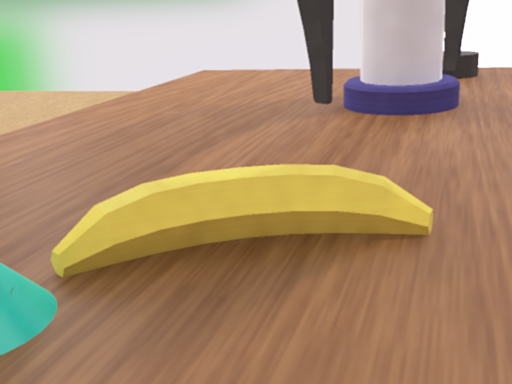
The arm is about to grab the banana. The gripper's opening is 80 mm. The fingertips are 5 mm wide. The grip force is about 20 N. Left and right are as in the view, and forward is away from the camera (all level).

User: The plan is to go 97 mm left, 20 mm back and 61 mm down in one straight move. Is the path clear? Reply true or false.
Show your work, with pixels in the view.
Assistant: Path of the gripper's tip: (395, 84) to (129, 279)
Height above the table: 56 mm to -5 mm
After 64 mm, a finger hits the banana at (322, 167).
Answer: false
